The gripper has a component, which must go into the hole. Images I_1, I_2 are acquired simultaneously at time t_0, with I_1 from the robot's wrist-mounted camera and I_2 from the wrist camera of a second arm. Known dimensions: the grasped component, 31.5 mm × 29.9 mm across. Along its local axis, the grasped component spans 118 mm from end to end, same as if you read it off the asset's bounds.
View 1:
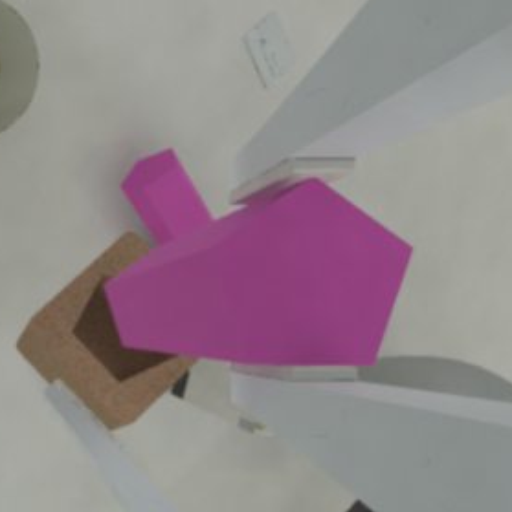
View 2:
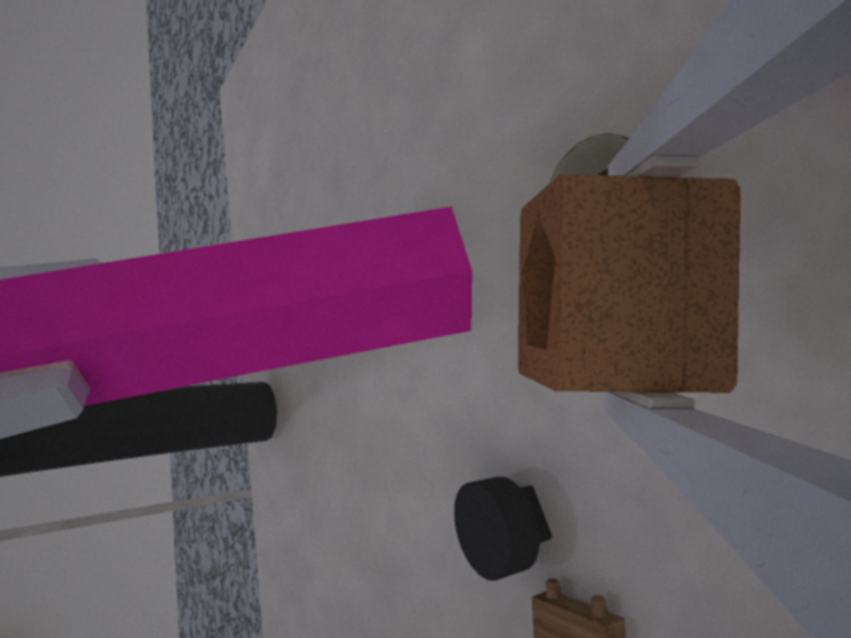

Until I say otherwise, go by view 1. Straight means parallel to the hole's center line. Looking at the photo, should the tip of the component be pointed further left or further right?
It should be pointed further left.

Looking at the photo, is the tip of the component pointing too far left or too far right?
It's pointing too far right.

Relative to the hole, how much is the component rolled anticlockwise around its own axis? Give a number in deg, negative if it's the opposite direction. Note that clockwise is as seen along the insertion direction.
-24.7

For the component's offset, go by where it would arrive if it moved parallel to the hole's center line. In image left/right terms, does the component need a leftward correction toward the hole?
Yes

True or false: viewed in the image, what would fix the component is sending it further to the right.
False

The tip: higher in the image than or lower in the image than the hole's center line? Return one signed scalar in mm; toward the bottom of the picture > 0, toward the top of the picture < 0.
-3.1

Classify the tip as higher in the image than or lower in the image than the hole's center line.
higher

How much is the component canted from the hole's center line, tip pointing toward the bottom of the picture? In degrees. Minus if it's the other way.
-11.9

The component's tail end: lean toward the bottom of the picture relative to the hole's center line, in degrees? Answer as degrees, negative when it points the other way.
11.9
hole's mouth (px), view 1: x=128, y=326
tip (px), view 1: x=155, y=302
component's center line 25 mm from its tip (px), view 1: x=174, y=299
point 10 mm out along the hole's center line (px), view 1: x=136, y=319
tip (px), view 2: x=457, y=268
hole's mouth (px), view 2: x=536, y=287
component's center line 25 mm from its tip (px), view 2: x=361, y=286
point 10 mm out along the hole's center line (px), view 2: x=498, y=286
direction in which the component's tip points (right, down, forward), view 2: [0.97, -0.18, 0.14]
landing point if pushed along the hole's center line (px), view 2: x=536, y=270
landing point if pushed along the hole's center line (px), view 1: x=137, y=316

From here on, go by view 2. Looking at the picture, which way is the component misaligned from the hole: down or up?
Up

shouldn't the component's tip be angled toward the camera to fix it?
yes

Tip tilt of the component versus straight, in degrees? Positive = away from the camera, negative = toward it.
+6.4°
